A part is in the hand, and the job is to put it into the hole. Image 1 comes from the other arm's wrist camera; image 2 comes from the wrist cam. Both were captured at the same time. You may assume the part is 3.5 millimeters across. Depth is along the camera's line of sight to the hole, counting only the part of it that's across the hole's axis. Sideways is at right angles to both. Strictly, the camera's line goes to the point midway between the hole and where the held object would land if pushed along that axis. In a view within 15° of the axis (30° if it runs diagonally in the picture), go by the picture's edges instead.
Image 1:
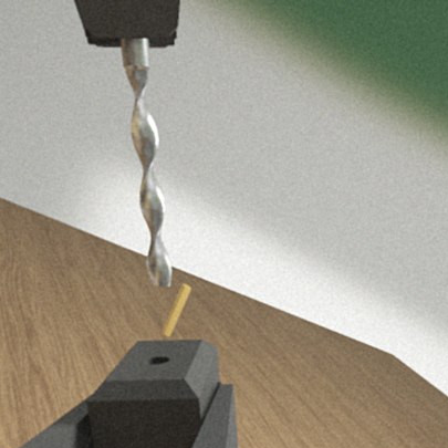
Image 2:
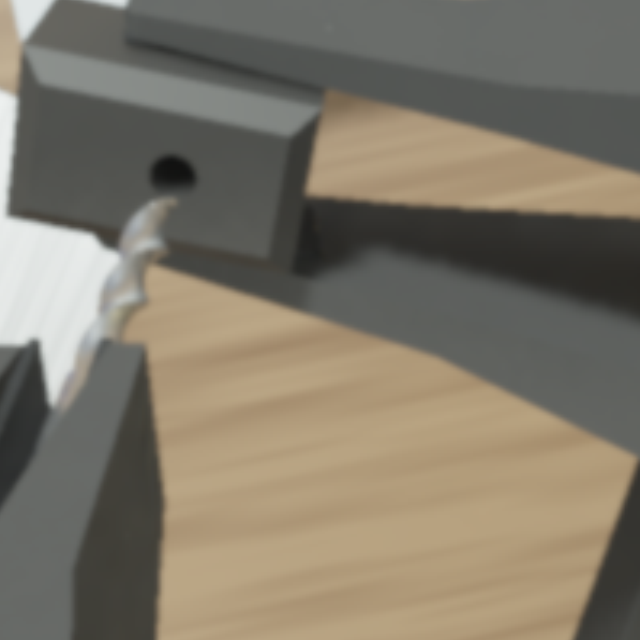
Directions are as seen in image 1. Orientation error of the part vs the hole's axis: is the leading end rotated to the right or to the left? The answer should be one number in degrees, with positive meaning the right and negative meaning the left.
0

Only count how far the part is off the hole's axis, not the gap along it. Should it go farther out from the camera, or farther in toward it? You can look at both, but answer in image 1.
Farther out from the camera, 0.6 mm.

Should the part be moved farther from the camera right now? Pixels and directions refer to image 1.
Yes
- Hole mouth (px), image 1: (157, 360)
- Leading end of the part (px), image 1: (161, 285)
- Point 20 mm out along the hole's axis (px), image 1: (141, 227)
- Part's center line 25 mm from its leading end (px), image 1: (140, 94)
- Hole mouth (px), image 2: (173, 177)
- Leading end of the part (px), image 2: (157, 211)
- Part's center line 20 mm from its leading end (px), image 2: (112, 330)
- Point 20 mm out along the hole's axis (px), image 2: (134, 279)
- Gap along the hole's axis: 11.8 mm
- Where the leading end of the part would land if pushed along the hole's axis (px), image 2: (178, 155)
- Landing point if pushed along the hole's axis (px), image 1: (169, 360)
